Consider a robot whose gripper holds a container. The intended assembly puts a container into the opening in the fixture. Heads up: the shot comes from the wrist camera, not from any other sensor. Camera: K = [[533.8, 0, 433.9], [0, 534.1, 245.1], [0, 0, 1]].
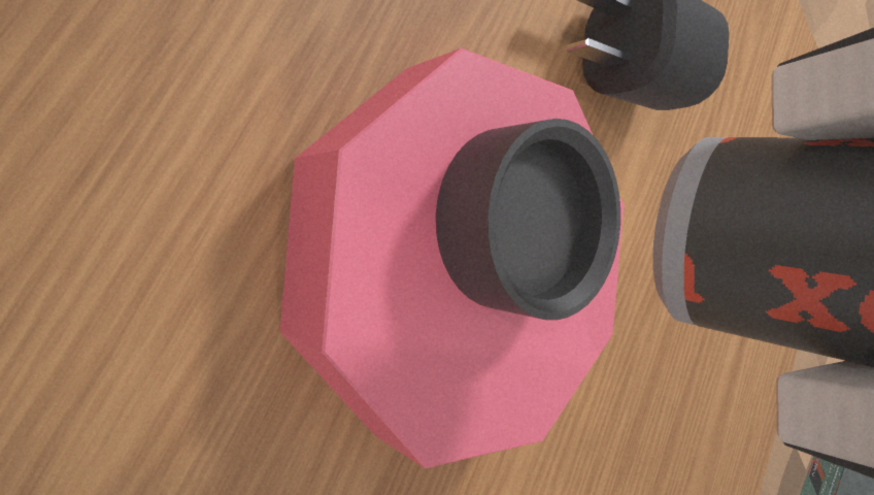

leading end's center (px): (683, 229)
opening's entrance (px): (562, 220)
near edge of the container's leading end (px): (654, 230)
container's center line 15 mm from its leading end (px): (802, 243)
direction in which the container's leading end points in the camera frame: [-0.73, -0.15, 0.67]
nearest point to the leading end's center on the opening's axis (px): (673, 223)
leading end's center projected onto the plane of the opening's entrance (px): (572, 225)
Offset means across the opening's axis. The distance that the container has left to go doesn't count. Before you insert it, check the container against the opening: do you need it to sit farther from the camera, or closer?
Closer
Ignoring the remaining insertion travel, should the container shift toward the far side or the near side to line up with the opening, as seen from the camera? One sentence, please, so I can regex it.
It should shift toward the near side.
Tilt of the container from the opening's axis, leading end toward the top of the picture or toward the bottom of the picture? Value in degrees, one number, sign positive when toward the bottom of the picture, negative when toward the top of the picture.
-5
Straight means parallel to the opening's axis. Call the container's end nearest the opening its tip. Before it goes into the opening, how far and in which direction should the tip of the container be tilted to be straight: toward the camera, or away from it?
10° away from the camera
